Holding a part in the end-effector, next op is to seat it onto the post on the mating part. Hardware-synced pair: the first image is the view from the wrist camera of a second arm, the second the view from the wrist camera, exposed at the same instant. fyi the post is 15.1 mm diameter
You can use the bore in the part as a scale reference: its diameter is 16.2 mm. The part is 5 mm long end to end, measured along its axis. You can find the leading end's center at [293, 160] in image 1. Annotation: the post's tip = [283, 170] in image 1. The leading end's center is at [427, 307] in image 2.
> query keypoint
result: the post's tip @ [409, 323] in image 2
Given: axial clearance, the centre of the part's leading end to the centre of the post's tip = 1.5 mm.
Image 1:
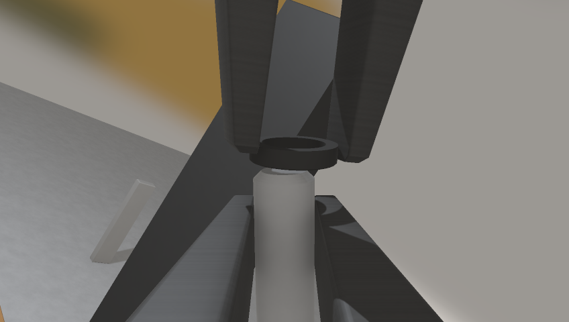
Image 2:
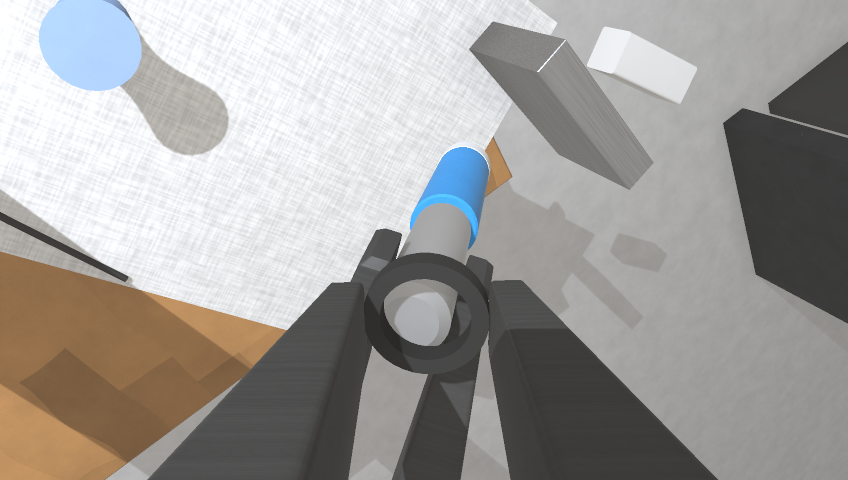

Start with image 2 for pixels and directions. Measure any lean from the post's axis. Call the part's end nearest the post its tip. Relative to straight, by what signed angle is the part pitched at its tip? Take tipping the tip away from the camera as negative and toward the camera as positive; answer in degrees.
+2°

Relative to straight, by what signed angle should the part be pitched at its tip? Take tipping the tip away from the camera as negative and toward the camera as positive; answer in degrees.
-2°

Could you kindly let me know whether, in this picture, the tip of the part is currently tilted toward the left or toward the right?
The tip is tilted toward the left.

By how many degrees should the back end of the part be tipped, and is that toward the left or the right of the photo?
3°, toward the left.

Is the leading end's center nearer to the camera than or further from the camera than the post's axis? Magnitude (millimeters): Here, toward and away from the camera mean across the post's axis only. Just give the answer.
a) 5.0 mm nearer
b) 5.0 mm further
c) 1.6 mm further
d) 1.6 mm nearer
a
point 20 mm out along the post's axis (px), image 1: [283, 86]
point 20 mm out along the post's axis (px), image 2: [389, 382]
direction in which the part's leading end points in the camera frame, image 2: [0.10, -0.39, 0.92]
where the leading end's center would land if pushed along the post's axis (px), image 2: [429, 304]
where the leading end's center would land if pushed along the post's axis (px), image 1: [293, 166]

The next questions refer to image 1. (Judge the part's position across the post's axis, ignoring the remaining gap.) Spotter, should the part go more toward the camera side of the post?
Yes
